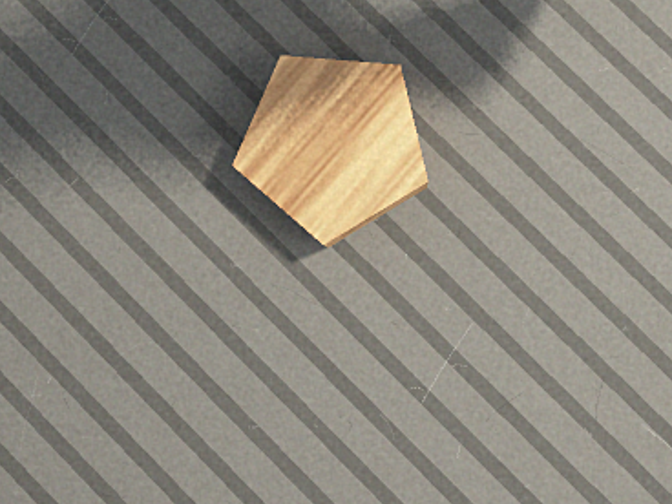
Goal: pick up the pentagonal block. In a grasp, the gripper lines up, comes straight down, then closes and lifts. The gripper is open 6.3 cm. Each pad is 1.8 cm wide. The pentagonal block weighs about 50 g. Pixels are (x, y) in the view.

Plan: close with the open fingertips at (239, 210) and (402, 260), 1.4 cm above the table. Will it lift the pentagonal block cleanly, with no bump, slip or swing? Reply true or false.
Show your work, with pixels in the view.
Way in: clear.
The fingers overlap it by 1.1 cm from their tips.
They meet a corner or a slope.
That's too steep for friction to hold.
Answer: false
